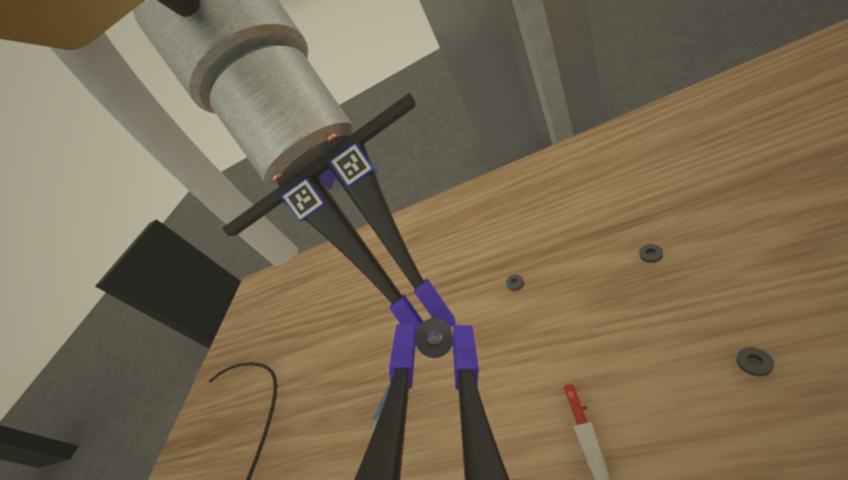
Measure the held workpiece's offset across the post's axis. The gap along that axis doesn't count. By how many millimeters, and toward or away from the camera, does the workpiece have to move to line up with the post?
3.5 mm away from the camera.
